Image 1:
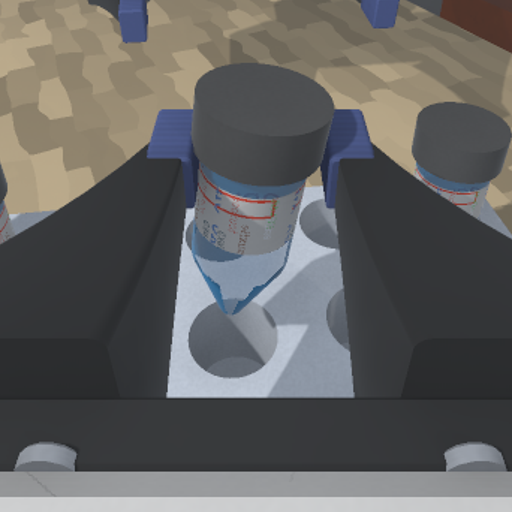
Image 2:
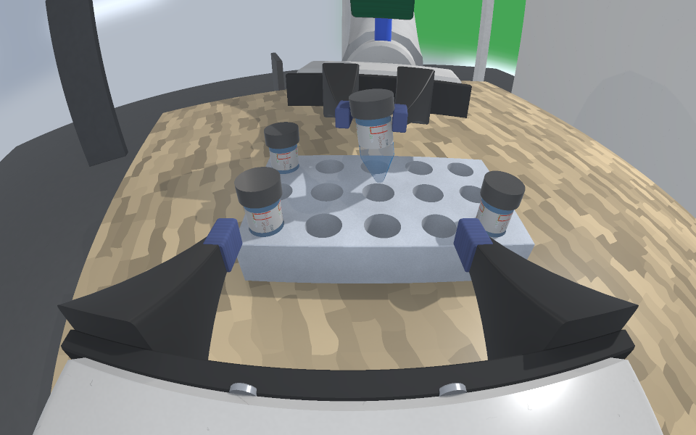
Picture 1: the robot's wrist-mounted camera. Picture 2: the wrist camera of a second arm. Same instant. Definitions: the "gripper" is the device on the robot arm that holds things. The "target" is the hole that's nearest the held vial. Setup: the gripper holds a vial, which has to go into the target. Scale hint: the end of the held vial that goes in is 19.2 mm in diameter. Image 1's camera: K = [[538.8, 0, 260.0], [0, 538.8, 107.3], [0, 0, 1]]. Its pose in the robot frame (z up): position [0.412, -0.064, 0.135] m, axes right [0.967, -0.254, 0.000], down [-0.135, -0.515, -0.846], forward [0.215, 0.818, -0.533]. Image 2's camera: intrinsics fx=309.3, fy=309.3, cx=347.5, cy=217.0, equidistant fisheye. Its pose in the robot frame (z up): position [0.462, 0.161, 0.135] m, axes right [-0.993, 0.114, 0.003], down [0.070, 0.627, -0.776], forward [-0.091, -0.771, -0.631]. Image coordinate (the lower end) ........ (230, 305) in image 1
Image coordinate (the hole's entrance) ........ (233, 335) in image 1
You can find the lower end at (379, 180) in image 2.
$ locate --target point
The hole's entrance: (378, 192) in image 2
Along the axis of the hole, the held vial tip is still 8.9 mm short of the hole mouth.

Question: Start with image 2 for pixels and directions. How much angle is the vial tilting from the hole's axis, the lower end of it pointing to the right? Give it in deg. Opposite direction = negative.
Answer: 8
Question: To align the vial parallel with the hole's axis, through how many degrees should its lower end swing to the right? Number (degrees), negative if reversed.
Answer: -8
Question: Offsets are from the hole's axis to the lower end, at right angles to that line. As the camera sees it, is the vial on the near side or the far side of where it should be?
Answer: the near side
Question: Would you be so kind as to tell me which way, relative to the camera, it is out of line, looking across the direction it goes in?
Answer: Toward the camera
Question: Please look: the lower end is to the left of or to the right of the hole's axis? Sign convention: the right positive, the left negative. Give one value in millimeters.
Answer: 0.3
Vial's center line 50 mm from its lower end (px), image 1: (263, 108)
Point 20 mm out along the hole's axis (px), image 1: (230, 273)
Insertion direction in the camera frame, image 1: [0.00, 0.85, 0.53]
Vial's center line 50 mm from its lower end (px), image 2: (371, 99)
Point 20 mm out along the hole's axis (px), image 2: (380, 163)
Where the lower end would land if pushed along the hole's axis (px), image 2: (378, 193)
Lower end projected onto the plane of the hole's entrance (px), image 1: (231, 331)
